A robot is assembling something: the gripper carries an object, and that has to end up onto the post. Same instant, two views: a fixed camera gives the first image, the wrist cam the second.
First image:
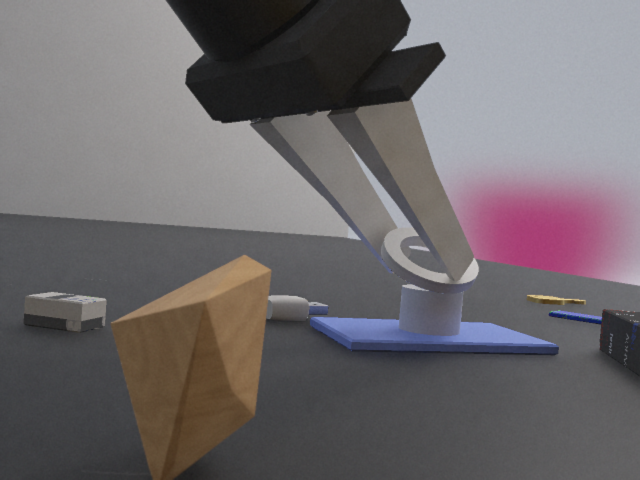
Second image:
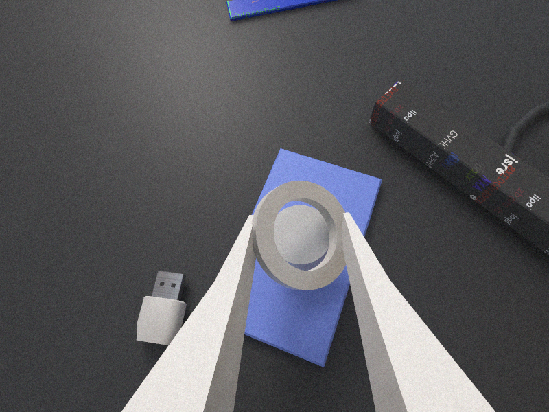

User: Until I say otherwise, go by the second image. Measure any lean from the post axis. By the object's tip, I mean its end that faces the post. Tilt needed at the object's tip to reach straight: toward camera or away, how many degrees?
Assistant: Toward, 8°

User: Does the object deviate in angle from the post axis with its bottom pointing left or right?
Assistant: Left

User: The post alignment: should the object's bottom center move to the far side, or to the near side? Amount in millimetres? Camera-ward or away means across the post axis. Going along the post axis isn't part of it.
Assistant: Far side, 4.1 mm

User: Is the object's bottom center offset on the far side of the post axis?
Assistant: No
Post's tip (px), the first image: x=432, y=288
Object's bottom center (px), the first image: x=427, y=264
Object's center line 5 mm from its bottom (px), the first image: x=431, y=254
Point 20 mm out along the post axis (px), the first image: x=436, y=241
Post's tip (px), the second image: x=300, y=233
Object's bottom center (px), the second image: x=299, y=235
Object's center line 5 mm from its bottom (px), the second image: x=306, y=233
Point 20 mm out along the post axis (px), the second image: x=300, y=216
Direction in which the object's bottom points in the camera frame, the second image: [-0.43, 0.20, 0.88]
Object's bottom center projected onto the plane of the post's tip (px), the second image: x=299, y=243
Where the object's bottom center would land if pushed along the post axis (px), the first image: x=425, y=288

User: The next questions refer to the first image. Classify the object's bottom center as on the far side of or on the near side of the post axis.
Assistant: Near side
